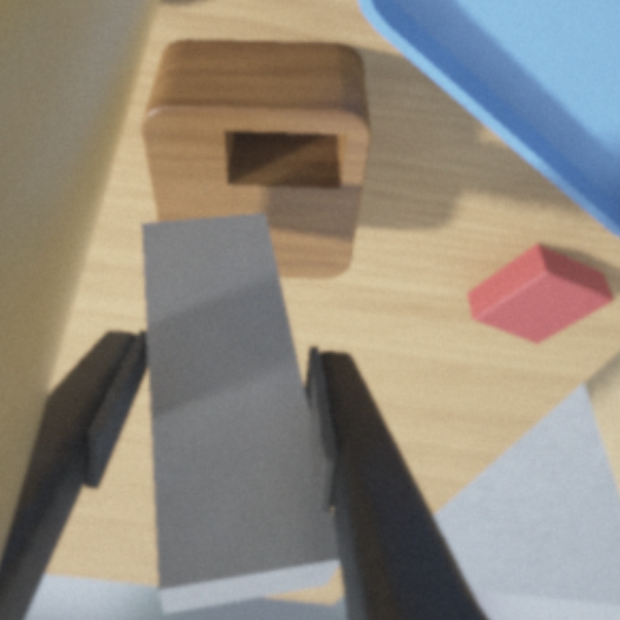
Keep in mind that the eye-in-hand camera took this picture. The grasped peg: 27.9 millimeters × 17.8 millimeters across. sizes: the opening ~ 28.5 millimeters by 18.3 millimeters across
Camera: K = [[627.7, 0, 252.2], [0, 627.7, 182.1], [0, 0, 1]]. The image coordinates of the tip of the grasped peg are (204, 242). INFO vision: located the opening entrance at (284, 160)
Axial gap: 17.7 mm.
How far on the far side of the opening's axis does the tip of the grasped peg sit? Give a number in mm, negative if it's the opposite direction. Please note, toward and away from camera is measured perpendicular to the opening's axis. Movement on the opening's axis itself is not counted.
12.0
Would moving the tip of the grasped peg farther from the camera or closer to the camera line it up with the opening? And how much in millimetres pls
12.0 mm closer
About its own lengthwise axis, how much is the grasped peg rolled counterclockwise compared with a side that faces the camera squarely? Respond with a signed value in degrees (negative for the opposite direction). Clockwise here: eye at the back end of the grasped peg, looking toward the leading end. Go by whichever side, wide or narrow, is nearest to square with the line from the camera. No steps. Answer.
-5
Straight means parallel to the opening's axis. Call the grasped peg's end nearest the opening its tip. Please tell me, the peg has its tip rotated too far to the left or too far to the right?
Too far to the left.
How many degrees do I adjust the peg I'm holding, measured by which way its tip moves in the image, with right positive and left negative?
13°
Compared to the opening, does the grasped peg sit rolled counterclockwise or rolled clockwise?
clockwise
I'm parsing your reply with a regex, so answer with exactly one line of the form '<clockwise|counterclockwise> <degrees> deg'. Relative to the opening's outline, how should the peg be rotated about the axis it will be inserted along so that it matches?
counterclockwise 4 deg
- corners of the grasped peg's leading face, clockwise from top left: (141, 223), (265, 212), (260, 259), (146, 270)
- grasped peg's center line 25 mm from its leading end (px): (216, 336)
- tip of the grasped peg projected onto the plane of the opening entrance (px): (212, 188)
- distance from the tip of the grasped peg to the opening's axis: 21.0 mm
